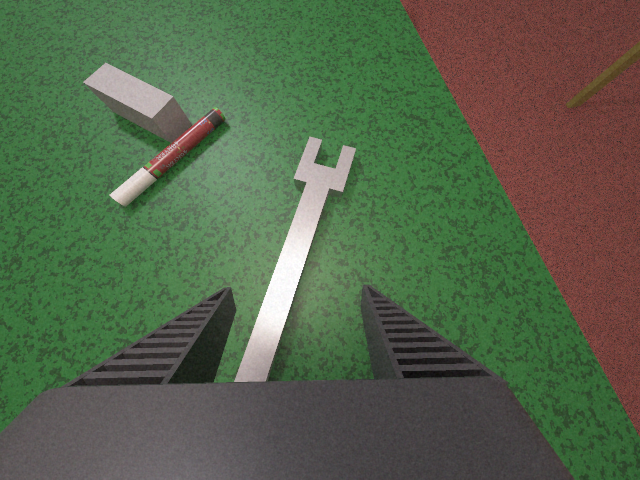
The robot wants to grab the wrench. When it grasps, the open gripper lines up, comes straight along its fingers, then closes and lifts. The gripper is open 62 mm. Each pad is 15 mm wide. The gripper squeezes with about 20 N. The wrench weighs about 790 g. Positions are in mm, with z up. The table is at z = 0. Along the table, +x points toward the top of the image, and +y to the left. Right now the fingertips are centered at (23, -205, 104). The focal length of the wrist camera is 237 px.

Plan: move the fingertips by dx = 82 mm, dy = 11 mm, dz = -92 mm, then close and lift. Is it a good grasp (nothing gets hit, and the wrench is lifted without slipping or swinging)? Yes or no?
No

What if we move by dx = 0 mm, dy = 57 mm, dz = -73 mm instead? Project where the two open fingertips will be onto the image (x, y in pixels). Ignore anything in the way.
(191, 304) and (271, 303)

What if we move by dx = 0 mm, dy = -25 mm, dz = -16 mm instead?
(290, 300) and (402, 298)

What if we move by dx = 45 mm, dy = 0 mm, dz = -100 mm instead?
(275, 256) and (340, 255)

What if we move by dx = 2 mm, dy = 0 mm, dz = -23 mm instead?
(247, 297) and (353, 295)

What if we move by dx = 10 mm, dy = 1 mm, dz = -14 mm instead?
(241, 281) and (353, 279)

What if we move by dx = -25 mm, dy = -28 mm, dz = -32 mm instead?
(295, 347) and (401, 345)

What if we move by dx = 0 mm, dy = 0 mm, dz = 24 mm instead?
(213, 295) and (371, 292)

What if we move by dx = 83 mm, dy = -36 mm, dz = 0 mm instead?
(310, 154) and (415, 152)
